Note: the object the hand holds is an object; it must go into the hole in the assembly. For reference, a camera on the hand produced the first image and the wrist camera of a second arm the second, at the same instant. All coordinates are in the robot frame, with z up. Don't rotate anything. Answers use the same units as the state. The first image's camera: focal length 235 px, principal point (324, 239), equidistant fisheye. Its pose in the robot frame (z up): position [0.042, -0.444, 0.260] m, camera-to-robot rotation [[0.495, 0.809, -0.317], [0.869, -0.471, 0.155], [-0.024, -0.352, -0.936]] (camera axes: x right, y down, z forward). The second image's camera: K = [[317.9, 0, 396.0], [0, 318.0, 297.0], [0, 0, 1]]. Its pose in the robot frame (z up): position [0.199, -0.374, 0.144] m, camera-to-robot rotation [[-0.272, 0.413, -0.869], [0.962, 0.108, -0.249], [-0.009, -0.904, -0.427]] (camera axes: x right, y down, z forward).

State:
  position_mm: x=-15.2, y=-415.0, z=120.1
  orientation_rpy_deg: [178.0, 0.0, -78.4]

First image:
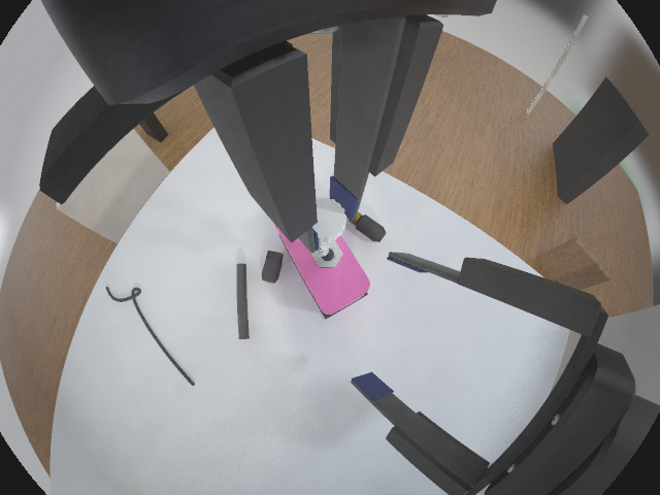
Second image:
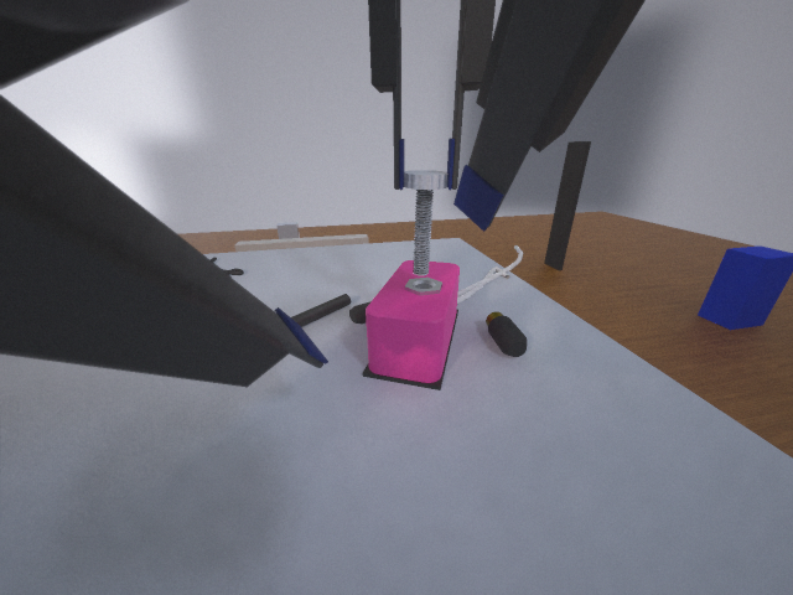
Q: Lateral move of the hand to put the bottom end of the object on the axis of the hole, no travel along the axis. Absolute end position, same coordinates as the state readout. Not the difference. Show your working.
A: Now at x=-15.2, y=-415.0, z=120.1
Move by x=3.2, y=3.2, z=0.0
x: -15.2 + 3.2 = -12.0
y: -415.0 + 3.2 = -411.8
z: 120.1 + 0.0 = 120.1
Answer: x=-12.0, y=-411.8, z=120.1
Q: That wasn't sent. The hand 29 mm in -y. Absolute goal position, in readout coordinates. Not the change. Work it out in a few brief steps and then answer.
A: Now at x=-15.2, y=-415.0, z=120.1
Move by x=0.0, y=-29.0, z=0.0
x: -15.2 + 0.0 = -15.2
y: -415.0 - 29.0 = -444.0
z: 120.1 + 0.0 = 120.1
Answer: x=-15.2, y=-444.0, z=120.1
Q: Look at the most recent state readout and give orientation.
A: [178.0, 0.0, -78.4]
